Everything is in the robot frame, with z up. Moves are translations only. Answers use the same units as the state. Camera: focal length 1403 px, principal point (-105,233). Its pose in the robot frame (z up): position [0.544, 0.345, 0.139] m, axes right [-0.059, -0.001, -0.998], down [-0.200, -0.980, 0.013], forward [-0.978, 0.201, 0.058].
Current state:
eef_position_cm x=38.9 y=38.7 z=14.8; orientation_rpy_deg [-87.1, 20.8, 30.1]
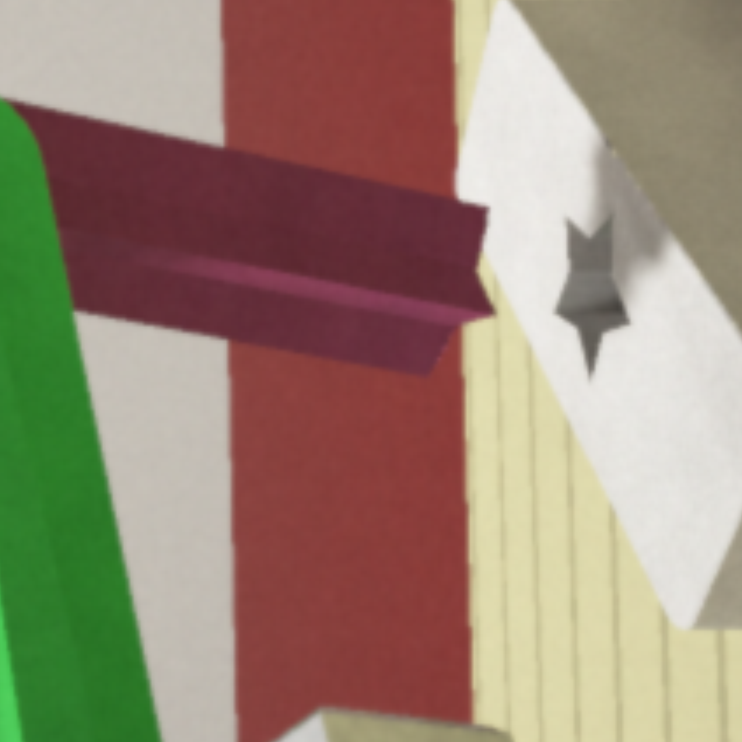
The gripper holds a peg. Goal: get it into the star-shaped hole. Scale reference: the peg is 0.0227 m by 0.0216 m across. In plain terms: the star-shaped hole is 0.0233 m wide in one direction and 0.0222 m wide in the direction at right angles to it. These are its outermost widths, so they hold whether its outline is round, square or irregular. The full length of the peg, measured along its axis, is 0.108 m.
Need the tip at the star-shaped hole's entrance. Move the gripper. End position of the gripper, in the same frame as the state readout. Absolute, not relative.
x=38.2 y=38.7 z=12.8
